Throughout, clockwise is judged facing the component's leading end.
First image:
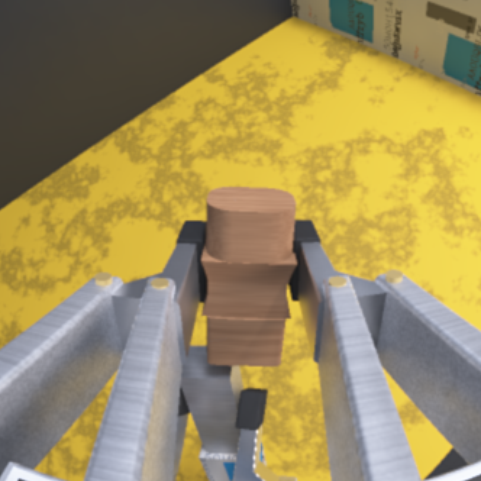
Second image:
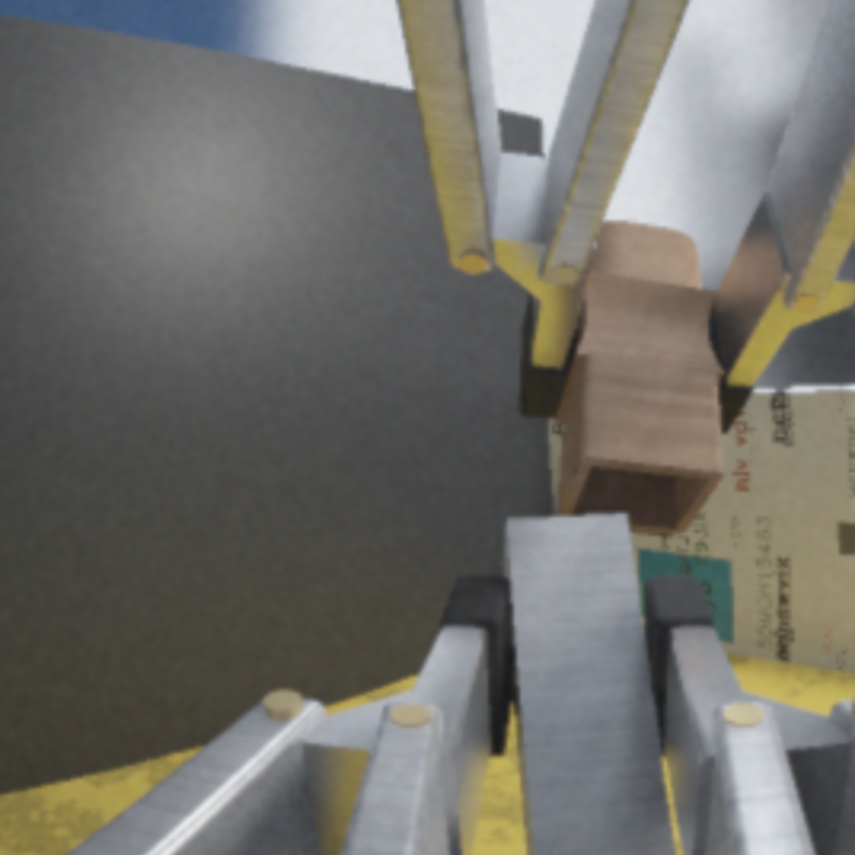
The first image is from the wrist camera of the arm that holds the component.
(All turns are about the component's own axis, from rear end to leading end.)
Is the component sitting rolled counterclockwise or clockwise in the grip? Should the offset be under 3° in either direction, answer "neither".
neither
